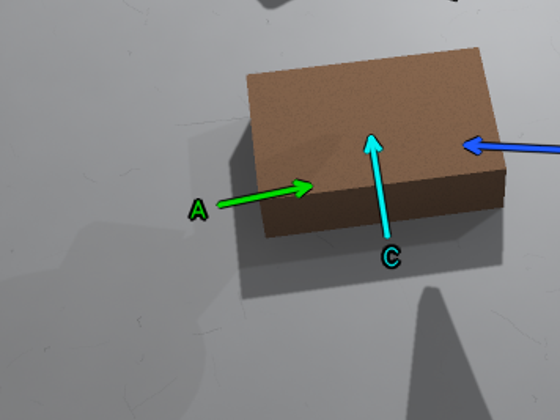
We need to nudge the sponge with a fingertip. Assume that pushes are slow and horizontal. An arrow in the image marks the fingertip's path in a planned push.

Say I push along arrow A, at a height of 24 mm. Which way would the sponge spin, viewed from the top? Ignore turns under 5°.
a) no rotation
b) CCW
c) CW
b

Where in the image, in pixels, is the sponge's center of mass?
(374, 140)

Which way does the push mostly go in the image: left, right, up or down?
right

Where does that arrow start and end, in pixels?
From (219, 204) to (309, 186)
